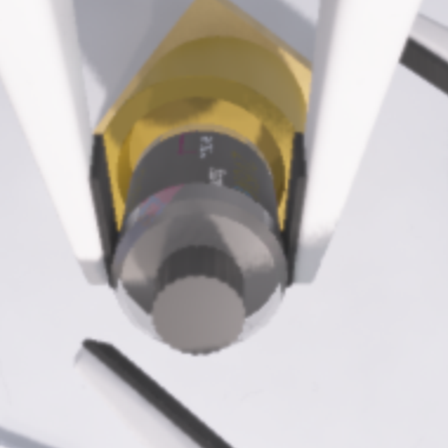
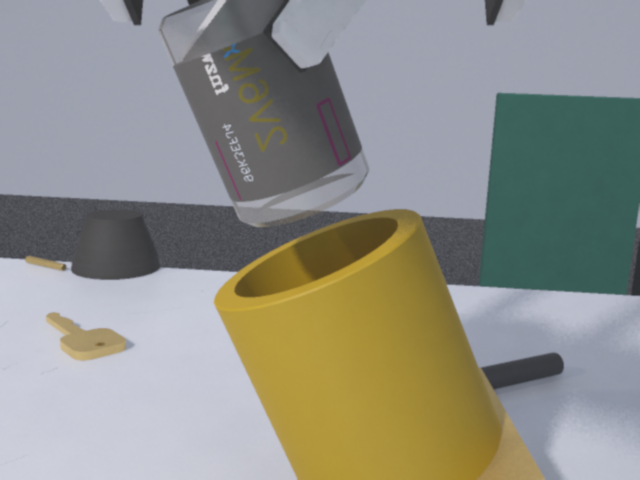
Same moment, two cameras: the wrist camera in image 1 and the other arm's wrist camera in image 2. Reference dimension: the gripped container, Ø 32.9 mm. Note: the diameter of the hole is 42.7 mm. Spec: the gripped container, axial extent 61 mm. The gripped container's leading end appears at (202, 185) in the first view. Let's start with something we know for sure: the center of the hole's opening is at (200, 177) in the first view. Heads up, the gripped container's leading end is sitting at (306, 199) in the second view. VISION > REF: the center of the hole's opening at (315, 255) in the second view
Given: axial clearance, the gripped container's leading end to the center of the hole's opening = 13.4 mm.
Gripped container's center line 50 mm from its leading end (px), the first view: (199, 287)
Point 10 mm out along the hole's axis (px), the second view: (299, 217)
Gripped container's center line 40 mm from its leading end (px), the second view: (241, 33)
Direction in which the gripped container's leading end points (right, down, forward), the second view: [0.35, 0.88, 0.33]
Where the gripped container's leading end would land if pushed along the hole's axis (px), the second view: (328, 249)
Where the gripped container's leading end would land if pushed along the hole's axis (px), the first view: (207, 167)
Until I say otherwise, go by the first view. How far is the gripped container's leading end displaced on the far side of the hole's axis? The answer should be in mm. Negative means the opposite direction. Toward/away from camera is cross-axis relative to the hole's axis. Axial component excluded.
-3
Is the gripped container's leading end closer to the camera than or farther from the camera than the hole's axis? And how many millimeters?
Closer, 3 mm
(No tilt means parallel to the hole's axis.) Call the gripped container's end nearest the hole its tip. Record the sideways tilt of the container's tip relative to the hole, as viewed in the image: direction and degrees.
Left, 6°
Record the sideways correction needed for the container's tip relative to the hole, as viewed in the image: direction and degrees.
Right, 6°
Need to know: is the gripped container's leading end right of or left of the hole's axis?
Right
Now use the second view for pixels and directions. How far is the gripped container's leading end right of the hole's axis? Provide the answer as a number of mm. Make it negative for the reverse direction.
3
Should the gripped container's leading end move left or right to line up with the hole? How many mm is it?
Left, 3 mm
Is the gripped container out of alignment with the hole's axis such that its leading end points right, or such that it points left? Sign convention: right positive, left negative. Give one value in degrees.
-1
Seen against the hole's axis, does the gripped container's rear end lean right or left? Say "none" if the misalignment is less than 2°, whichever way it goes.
none
